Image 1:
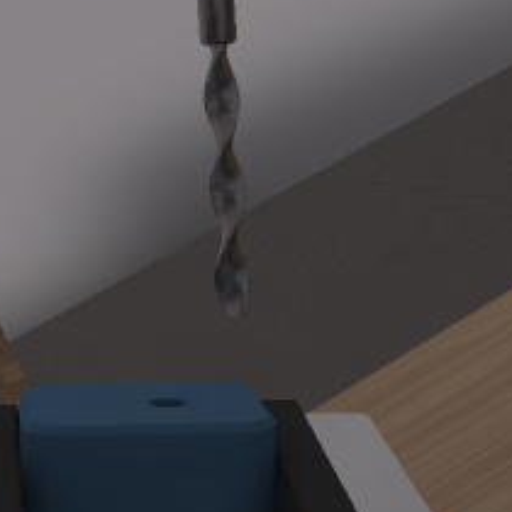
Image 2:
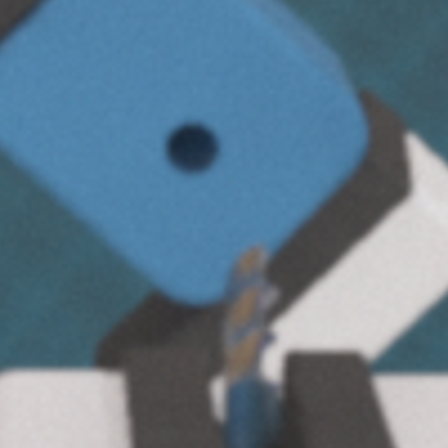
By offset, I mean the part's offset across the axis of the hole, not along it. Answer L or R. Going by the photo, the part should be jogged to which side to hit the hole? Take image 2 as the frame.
L

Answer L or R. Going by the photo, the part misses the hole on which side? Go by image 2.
R

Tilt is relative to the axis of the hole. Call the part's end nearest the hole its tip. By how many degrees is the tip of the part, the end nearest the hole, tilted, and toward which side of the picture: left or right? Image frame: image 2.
4° to the right

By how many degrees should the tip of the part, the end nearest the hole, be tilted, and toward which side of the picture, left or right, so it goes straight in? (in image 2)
4° to the left

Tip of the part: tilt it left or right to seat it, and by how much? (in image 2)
Left by 4°

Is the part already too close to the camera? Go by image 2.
No

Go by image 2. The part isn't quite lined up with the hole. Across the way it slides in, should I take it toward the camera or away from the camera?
toward
